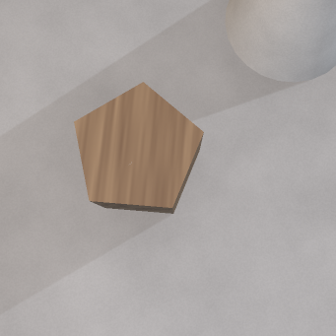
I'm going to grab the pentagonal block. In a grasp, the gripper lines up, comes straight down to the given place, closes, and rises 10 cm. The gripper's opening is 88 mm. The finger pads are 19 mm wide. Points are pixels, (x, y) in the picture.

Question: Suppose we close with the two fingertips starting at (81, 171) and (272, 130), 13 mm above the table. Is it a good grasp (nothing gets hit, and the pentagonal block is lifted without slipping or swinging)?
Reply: Yes
